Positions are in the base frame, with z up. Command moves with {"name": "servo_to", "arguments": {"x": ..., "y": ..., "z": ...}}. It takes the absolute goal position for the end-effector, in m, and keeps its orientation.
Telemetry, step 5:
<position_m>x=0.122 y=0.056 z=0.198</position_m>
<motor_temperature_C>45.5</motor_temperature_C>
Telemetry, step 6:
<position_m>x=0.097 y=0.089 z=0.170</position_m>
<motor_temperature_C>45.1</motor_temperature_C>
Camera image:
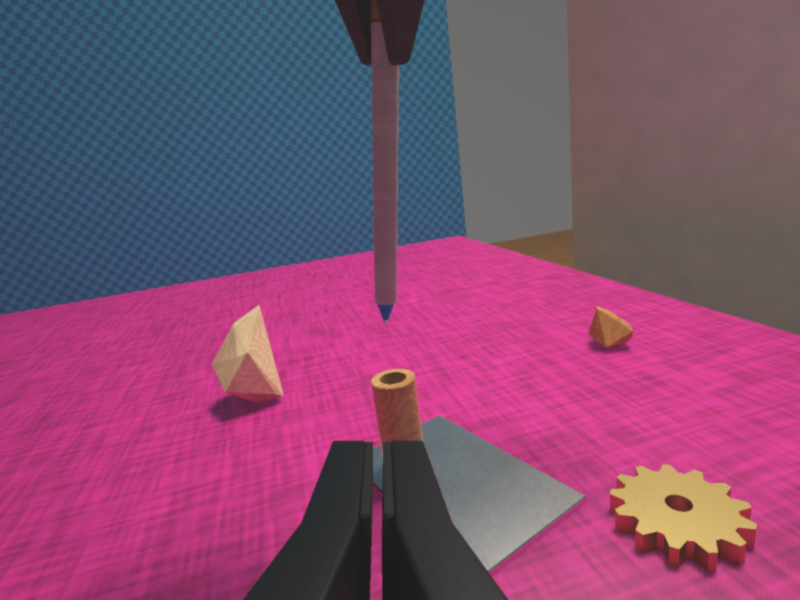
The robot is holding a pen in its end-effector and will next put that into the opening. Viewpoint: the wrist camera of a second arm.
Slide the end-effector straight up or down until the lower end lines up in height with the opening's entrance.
{"name": "servo_to", "arguments": {"x": 0.097, "y": 0.089, "z": 0.144}}
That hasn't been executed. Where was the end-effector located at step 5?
x=0.122 y=0.056 z=0.198
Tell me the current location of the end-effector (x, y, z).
x=0.097 y=0.089 z=0.170
